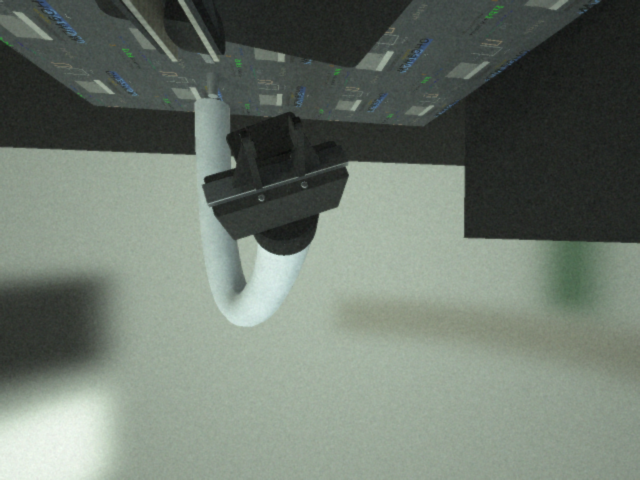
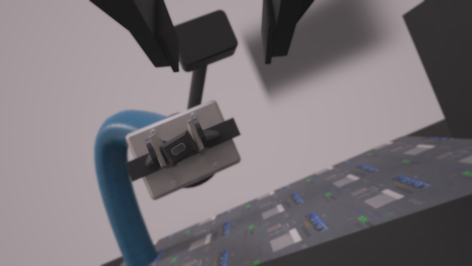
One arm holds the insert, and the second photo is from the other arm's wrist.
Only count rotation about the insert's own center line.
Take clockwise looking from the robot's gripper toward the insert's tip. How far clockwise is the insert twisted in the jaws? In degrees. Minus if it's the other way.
9
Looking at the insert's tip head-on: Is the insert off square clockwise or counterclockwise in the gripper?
counterclockwise
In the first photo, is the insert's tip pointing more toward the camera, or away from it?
away
